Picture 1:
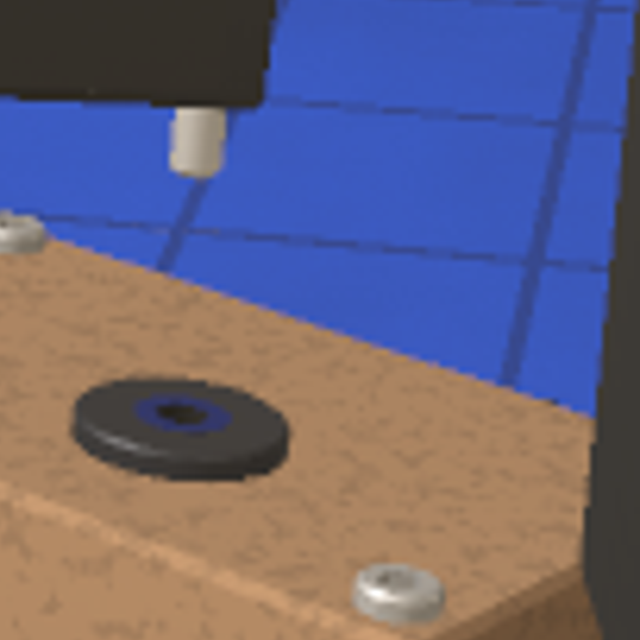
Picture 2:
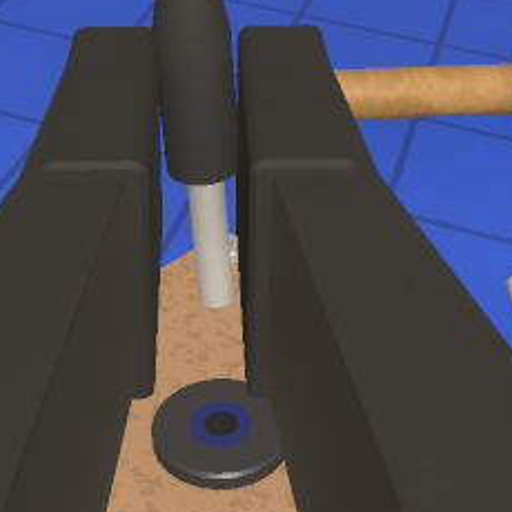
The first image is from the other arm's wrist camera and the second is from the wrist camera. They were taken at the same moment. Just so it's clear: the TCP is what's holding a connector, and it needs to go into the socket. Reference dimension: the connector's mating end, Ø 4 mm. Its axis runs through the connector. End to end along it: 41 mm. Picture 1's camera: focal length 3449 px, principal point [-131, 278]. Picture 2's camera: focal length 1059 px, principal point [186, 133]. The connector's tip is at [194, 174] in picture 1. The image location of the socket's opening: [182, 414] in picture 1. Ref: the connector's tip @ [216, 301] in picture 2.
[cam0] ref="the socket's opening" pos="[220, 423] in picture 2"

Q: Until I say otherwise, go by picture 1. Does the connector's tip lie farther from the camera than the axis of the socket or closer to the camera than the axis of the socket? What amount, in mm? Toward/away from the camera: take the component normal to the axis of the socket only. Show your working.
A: Picture 1: tip at [194, 174], socket at [182, 414]
Picture 2: tip at [216, 301], socket at [220, 423]
Let g be the gap along the axis, d the offset away from picture 1's camera, and s the offset to the right in picture 1
s ≈ -1.1 mm
In picture 1 it looks 18.4 mm out along the axis: 0.94 g + 0.35 d = 18.4
In picture 2 it looks 0.2 mm across the axis (right is positive): -0.98 d + 0.2 s = 0.2
Solving: g = 19.7 mm, d = -0.4 mm
So: Closer, 0.4 mm
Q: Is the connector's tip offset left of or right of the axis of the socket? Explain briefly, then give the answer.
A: Tip at [194, 174], socket at [182, 414]
Gap along the axis ≈ 19.8 mm
Pushed straight in, it lands at [168, 414]
Its miss has a component of 13.8 px left
Scale that way ≈ 12.67 px/mm
Offset = 13.8 / 12.67 = 1.1 mm
So: Left
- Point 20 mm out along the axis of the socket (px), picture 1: [209, 171]
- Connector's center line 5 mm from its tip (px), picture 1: [201, 110]
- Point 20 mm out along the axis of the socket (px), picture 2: [215, 294]
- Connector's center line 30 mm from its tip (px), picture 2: [194, 64]
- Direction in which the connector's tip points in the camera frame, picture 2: [0.09, 0.88, 0.47]
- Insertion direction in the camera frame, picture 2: [0.05, 0.88, 0.48]
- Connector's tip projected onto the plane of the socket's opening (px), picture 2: [222, 430]
